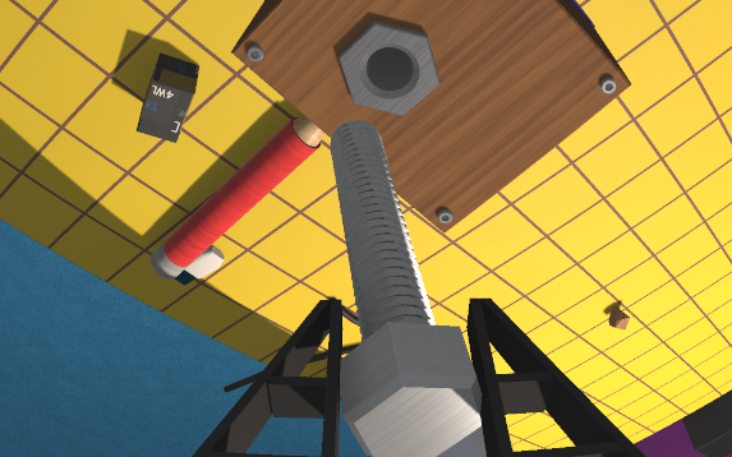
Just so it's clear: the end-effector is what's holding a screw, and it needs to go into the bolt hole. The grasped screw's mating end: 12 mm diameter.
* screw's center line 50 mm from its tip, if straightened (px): [331, 288]
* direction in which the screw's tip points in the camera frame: [-0.15, -0.45, 0.88]
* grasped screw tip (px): [355, 141]
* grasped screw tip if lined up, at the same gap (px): [382, 142]
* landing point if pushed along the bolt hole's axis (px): [367, 71]
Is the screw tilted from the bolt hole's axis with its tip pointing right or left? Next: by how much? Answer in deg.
left, 11 deg
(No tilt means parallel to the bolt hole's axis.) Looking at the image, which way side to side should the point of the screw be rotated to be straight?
Right
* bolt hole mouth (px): [389, 71]
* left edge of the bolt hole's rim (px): [365, 68]
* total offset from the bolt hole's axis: 6 mm
